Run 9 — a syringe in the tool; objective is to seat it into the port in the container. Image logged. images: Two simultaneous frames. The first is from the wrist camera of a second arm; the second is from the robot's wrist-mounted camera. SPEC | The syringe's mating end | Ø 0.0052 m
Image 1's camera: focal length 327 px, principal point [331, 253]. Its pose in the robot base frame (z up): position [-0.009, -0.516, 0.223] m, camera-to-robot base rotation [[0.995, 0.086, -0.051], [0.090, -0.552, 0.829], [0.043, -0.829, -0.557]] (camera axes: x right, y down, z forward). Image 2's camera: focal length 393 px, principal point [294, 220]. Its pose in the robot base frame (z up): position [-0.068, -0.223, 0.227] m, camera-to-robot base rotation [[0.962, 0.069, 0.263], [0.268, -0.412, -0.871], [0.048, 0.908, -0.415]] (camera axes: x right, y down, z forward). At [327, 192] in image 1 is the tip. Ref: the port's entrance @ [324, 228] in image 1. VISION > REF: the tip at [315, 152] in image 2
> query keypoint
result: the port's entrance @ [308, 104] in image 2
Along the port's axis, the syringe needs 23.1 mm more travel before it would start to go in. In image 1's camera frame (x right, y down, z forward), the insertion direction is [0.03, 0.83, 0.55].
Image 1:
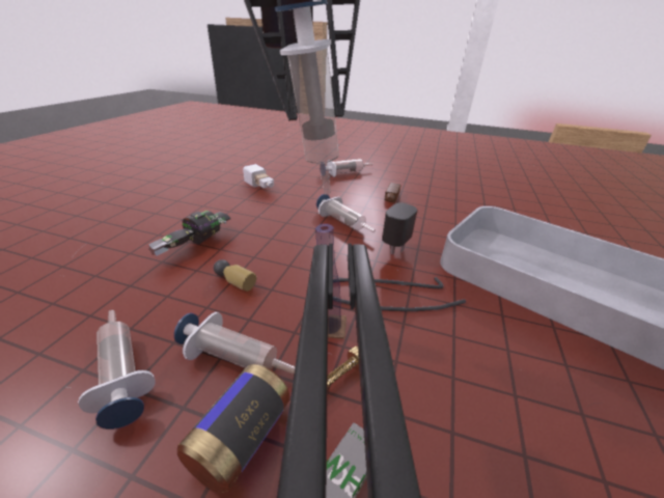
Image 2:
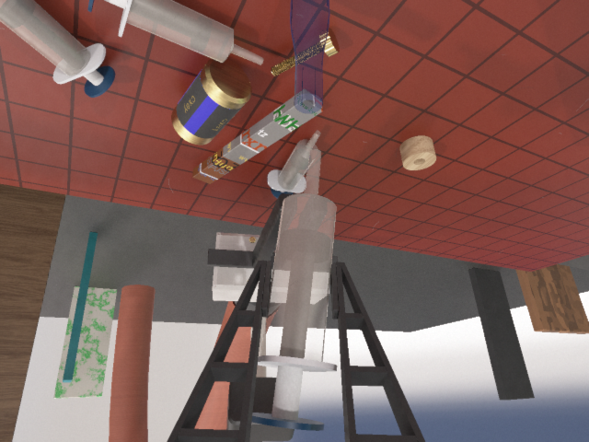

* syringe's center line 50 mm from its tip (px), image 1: [314, 102]
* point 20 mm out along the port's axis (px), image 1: [322, 198]
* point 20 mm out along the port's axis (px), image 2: [307, 146]
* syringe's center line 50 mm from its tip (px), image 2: [300, 285]
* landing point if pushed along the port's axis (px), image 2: [316, 103]
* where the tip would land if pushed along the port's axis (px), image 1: [328, 227]
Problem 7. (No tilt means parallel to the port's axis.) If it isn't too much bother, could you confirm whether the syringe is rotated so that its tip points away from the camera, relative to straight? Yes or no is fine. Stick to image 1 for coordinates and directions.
Yes
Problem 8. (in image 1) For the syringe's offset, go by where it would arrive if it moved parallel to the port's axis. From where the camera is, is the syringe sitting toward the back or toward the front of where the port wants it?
back
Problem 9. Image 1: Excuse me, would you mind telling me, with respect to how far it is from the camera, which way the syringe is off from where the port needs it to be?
Too far from the camera
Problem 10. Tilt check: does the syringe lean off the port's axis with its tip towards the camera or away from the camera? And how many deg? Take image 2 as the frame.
towards, 2.4°
